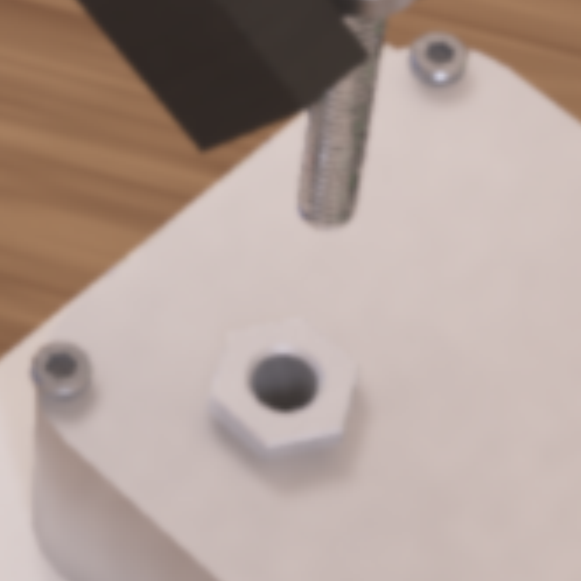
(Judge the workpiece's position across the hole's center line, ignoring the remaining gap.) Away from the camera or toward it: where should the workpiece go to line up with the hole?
Toward it
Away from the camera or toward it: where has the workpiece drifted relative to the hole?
Away from it
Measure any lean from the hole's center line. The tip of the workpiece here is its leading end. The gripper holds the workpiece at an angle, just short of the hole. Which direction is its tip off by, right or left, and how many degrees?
Right, 2 degrees
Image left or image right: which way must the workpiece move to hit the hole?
Image left
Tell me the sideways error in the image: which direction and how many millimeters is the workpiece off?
Right, 0.6 mm
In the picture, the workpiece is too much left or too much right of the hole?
Too much right
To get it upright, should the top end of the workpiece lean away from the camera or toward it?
away
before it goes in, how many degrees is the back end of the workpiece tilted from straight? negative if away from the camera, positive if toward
+2°
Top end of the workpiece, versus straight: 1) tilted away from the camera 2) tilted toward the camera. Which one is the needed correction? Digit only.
1
